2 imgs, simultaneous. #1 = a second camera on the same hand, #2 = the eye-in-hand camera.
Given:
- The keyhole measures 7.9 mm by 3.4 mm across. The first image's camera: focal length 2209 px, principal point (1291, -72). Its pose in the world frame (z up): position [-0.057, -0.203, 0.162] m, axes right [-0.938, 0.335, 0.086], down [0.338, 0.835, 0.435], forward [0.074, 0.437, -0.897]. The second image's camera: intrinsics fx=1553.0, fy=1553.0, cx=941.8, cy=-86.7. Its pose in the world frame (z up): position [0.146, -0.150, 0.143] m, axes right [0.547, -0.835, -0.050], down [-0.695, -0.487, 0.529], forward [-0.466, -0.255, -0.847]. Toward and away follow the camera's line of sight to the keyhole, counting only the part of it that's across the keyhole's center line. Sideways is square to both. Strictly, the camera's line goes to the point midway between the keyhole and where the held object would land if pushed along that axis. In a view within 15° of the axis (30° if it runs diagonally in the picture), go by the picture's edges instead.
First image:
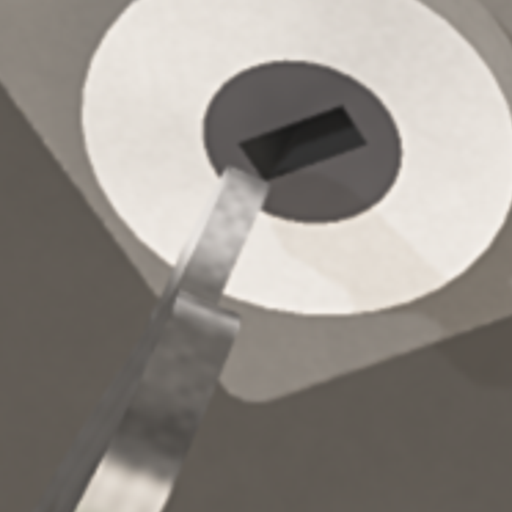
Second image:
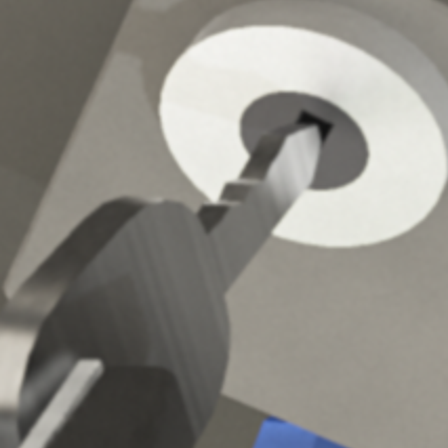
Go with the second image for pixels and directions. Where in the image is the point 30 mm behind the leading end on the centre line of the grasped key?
(125, 357)

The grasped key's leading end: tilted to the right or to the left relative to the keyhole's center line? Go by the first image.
Left

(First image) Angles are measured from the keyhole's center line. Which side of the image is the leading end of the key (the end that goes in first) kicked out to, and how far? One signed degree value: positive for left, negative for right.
5°

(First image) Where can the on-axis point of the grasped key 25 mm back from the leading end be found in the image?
(119, 447)

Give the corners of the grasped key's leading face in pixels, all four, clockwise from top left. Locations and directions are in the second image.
(291, 123), (316, 125), (320, 143), (295, 140)

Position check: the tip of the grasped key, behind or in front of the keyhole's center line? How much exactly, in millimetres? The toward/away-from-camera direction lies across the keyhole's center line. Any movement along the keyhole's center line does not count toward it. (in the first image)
Behind, 3.3 mm

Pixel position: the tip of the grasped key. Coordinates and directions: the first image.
(240, 184)

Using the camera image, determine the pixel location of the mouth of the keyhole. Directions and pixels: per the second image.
(304, 141)

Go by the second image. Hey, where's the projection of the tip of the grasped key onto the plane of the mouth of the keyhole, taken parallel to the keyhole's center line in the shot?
(316, 116)

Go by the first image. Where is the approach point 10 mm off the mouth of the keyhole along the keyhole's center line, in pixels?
(254, 224)

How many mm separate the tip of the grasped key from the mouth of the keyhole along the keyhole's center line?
2.6 mm

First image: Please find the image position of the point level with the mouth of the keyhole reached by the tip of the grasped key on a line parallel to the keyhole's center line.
(253, 164)

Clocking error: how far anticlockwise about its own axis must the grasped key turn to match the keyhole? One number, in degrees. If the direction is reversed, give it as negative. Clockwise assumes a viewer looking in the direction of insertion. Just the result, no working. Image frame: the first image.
-33

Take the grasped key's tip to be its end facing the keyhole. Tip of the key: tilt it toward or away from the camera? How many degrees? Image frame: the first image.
Away, 3°

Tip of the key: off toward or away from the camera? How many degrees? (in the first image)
Toward, 3°

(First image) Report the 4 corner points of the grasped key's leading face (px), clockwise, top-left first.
(228, 165), (266, 182), (252, 203), (214, 187)

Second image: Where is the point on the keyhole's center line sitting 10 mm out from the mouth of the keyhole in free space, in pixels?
(262, 210)

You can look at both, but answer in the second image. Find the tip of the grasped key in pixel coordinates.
(306, 133)

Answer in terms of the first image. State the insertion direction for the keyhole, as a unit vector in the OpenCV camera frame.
[-0.09, -0.43, 0.90]

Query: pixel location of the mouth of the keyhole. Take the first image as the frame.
(303, 143)
